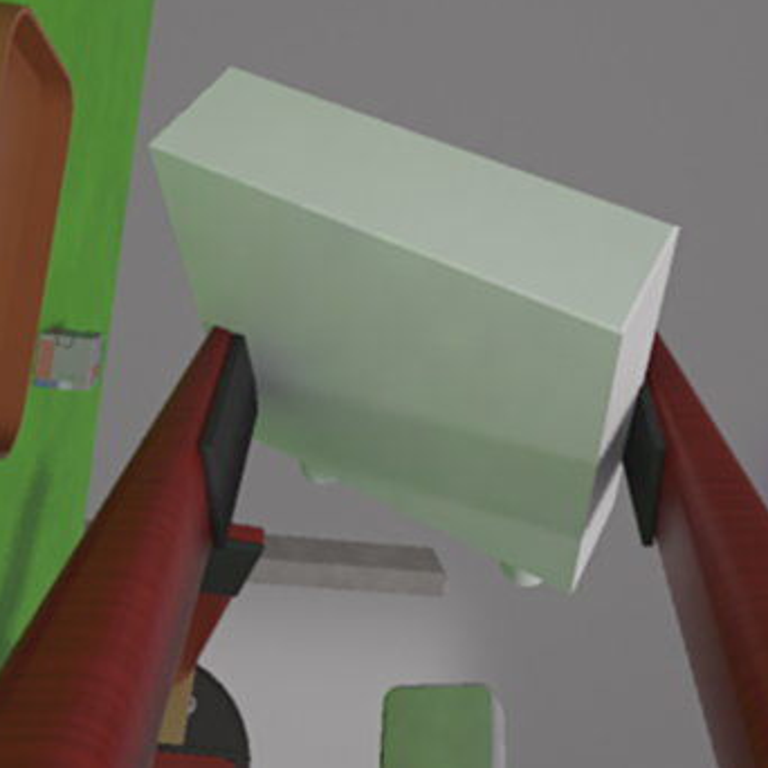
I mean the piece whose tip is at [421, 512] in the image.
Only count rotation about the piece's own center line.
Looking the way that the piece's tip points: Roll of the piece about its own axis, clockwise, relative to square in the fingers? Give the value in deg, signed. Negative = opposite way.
29
